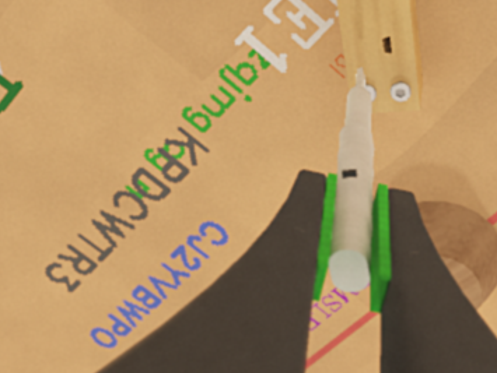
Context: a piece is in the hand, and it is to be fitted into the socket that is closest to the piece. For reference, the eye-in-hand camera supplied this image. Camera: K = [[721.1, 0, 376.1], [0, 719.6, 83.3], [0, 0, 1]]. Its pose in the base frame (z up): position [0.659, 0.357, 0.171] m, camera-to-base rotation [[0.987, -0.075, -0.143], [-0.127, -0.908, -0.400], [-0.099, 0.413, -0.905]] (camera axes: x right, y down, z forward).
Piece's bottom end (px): (361, 74)
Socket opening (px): (387, 45)
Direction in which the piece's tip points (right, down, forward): [0.01, -0.49, 0.87]
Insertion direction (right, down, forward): [0.10, -0.41, 0.91]
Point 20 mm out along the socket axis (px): (378, 80)
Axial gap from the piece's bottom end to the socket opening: 6.0 mm
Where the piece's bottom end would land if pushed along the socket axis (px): (364, 64)
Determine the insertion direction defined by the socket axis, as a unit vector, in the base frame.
[0.00, 0.00, -1.00]
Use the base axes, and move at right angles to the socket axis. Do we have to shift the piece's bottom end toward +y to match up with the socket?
Yes
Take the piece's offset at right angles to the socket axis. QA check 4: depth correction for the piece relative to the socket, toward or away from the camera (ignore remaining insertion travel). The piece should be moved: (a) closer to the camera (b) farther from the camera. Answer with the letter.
a
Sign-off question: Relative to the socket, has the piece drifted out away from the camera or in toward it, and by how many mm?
Out away from the camera, 6.1 mm
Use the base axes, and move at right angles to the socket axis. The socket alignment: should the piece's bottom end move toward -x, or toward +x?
+x
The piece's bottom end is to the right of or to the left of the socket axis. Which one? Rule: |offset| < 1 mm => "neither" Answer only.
Left
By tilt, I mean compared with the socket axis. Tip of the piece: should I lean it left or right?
Right.
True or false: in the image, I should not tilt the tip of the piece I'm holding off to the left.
True
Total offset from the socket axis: 7.3 mm
